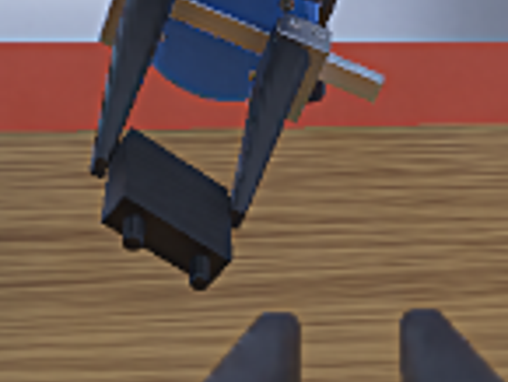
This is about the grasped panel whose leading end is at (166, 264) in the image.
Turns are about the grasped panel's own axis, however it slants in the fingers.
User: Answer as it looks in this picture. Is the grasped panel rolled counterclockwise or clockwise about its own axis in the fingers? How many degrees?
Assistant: clockwise, 16°
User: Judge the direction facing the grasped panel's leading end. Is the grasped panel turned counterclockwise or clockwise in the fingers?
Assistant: clockwise
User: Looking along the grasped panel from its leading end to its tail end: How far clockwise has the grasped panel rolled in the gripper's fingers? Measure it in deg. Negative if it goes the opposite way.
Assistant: +16
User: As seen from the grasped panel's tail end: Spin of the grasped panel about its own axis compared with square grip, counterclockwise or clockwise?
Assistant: counterclockwise
